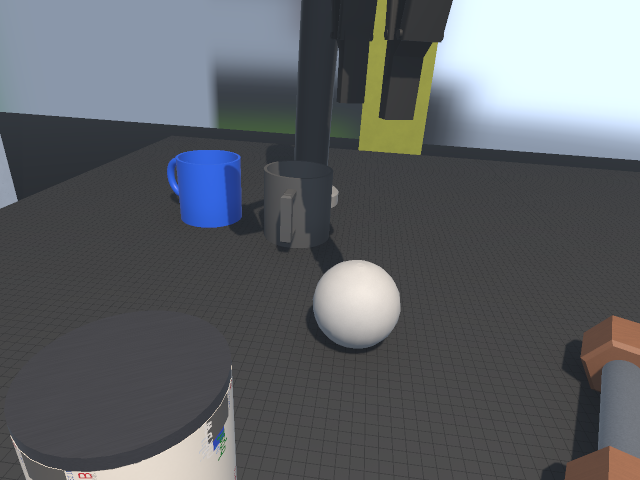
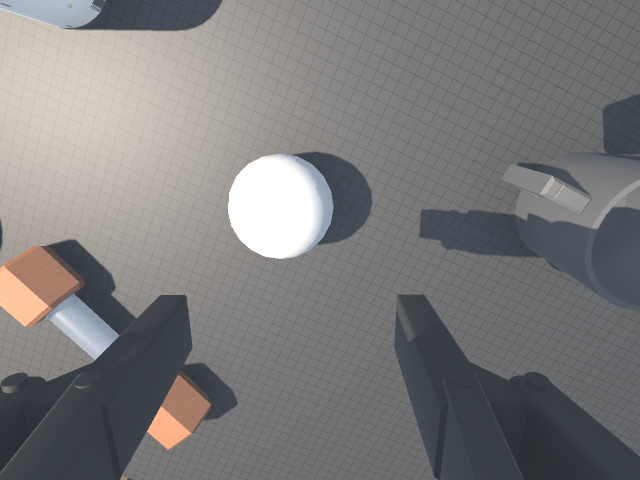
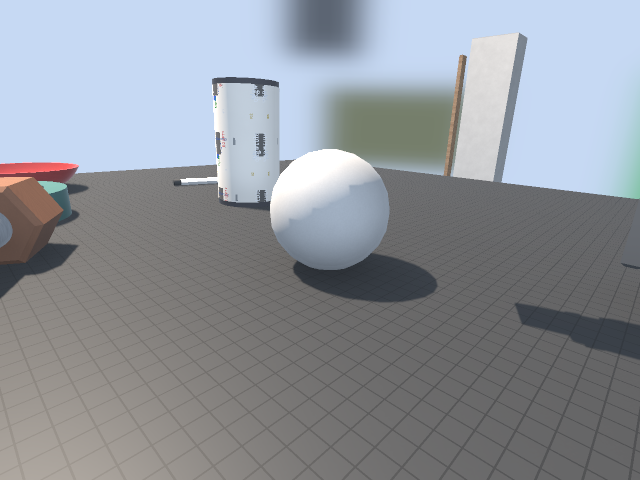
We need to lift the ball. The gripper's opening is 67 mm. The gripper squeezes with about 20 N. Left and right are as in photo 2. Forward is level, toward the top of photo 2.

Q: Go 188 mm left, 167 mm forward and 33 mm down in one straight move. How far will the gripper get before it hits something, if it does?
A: All the way
